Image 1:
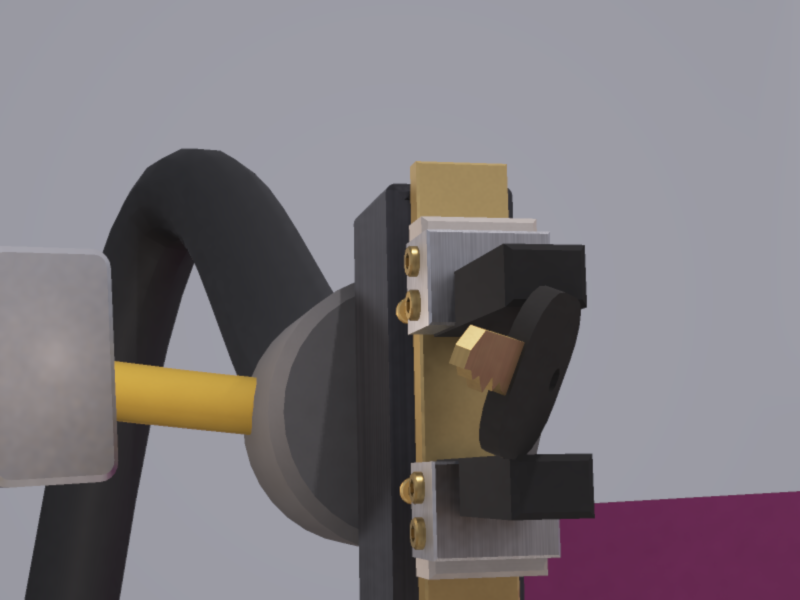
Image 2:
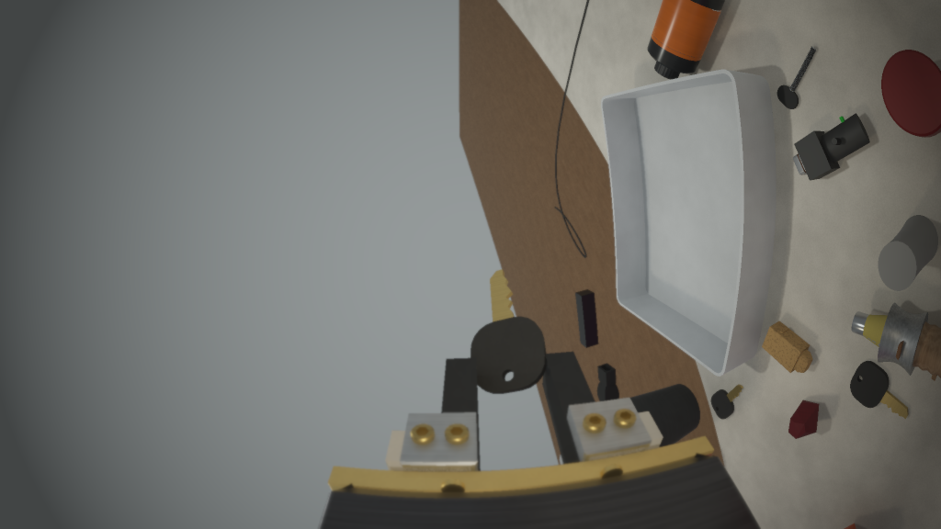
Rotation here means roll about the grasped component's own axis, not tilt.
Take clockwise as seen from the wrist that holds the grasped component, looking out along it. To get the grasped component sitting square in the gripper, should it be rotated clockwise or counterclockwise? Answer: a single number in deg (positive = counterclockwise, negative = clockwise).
-22

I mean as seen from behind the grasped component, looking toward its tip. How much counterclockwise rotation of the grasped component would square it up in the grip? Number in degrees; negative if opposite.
-22

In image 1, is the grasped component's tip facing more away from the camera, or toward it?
Toward
